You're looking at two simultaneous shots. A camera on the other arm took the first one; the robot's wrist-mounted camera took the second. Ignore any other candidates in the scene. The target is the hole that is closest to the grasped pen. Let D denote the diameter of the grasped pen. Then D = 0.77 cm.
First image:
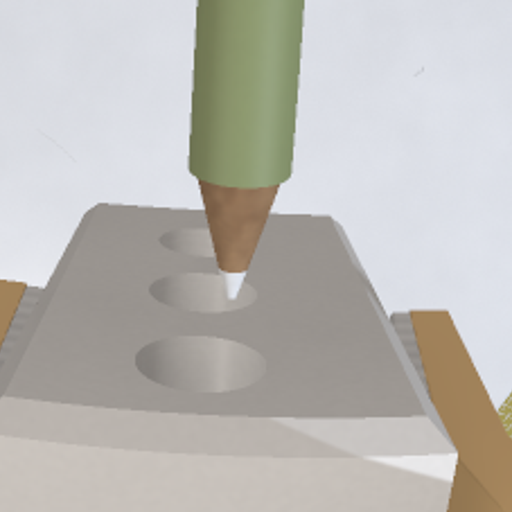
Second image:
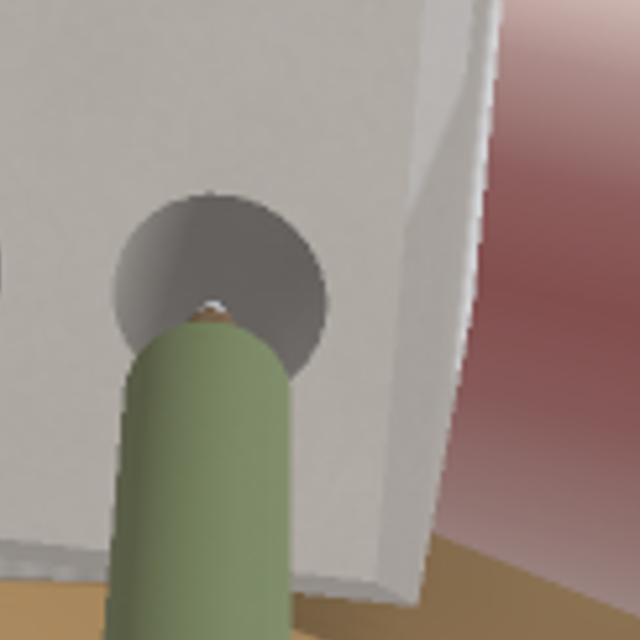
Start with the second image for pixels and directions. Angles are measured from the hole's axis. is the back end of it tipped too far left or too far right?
right

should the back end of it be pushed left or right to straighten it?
left

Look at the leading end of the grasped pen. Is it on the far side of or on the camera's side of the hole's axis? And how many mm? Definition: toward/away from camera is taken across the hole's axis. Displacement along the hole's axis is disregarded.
2.0 mm to the camera's side
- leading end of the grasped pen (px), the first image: (230, 297)
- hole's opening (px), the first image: (200, 362)
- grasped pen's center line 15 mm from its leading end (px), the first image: (243, 114)
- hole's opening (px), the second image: (219, 298)
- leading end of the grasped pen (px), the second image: (212, 308)
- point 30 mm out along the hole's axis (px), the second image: (137, 564)
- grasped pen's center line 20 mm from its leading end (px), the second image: (203, 489)
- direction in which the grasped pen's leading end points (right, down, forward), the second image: [-0.03, -0.57, 0.82]
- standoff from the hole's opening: 6.1 mm
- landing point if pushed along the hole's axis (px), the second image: (227, 260)
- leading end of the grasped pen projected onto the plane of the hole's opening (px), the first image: (225, 364)

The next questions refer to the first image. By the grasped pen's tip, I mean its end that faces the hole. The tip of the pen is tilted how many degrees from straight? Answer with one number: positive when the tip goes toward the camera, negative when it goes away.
-6°

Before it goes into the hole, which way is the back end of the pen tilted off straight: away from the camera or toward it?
The back end is tilted 6° toward the camera.
